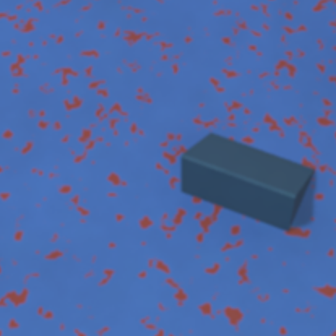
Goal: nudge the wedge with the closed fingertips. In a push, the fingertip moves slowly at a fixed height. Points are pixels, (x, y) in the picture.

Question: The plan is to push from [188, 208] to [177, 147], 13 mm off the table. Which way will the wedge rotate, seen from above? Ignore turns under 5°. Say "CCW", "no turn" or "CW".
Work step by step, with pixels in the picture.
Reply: In the picture, it goes mostly up.
The center of mass is at [245, 178].
The push's line passes left of the center of mass.
Pushing up, left of the center of mass, turns it clockwise.
Answer: CW
